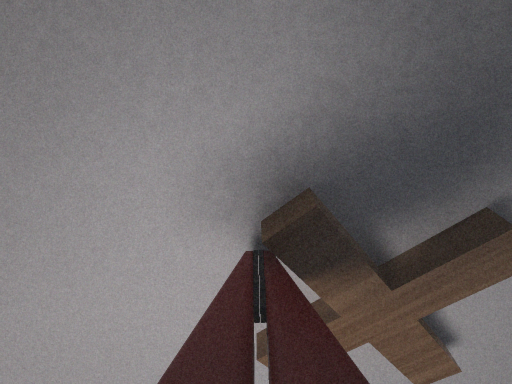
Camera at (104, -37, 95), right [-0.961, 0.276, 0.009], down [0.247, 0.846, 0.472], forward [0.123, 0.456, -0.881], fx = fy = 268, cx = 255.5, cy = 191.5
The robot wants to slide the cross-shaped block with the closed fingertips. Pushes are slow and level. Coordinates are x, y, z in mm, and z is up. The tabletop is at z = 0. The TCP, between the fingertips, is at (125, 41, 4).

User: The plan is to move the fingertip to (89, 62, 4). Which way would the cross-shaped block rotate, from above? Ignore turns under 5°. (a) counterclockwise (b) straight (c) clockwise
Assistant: c
